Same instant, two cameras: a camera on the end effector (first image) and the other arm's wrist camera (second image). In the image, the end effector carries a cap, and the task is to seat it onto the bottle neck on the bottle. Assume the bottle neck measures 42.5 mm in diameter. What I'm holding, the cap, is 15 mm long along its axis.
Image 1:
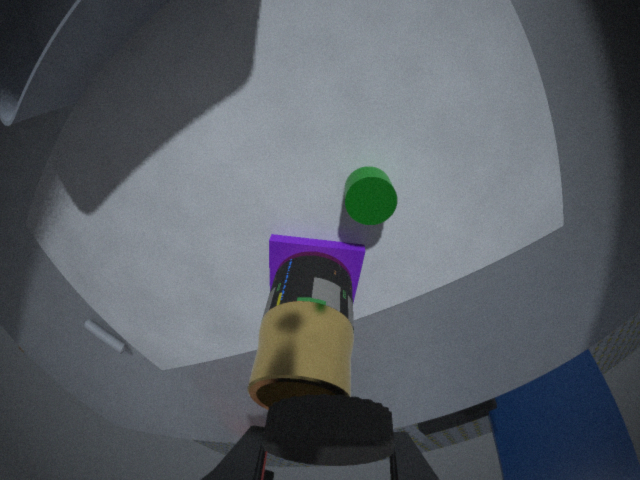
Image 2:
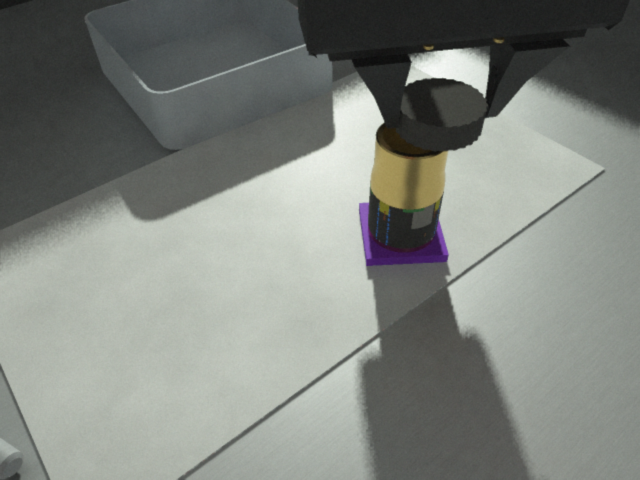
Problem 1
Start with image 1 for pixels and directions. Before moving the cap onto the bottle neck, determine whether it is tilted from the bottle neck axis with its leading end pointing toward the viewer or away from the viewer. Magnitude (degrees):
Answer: 0°

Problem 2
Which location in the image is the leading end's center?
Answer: (329, 419)

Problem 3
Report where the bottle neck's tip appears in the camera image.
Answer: (298, 401)

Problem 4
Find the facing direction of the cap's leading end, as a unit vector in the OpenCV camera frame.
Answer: [0.06, -0.53, 0.84]

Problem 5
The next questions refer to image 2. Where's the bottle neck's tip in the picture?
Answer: (412, 135)

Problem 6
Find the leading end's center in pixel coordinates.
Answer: (437, 124)

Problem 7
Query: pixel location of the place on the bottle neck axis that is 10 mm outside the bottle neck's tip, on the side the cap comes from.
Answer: (414, 120)

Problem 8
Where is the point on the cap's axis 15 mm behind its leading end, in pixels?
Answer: (441, 101)

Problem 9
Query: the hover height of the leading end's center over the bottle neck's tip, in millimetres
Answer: 6.6 mm

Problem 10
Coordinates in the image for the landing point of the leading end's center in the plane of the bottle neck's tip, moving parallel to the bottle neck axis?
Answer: (435, 134)

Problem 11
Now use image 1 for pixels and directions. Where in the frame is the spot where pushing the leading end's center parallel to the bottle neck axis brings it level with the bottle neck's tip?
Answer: (330, 405)
